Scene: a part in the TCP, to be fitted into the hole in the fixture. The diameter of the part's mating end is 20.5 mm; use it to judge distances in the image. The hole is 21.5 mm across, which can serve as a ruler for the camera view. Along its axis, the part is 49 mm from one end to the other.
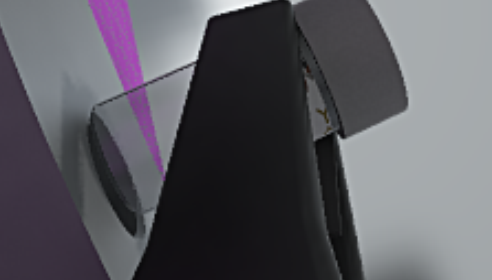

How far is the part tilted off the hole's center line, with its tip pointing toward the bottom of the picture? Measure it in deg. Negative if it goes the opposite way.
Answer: 1.5
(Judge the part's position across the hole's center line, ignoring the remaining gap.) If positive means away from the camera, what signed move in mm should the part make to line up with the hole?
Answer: +4.3 mm
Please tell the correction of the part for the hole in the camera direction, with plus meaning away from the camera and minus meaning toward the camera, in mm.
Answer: +4.3 mm
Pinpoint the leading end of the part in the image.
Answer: (113, 161)
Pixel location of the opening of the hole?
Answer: (117, 177)
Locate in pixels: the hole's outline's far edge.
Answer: (128, 172)
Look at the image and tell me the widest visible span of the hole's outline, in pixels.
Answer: 121 px
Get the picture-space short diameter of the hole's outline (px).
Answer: 28 px
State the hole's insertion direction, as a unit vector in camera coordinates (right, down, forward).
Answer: [-0.92, 0.38, -0.05]
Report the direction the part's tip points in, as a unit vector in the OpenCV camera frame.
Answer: [-0.91, 0.40, -0.08]
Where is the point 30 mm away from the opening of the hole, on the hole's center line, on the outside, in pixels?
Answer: (274, 114)
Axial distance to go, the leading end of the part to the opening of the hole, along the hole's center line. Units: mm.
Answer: 1.6 mm
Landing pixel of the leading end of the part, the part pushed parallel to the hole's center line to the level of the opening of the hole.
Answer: (105, 165)
